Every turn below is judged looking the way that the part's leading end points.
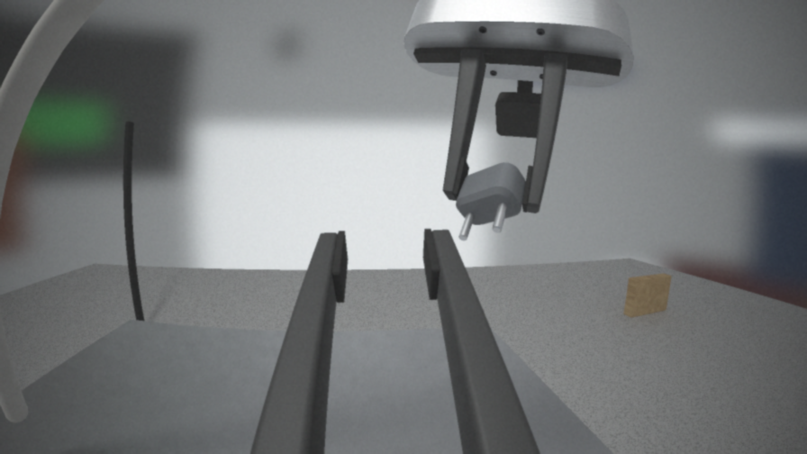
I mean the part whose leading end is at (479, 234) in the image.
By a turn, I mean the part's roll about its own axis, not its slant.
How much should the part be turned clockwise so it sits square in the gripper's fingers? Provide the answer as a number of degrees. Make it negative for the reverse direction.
-30.7
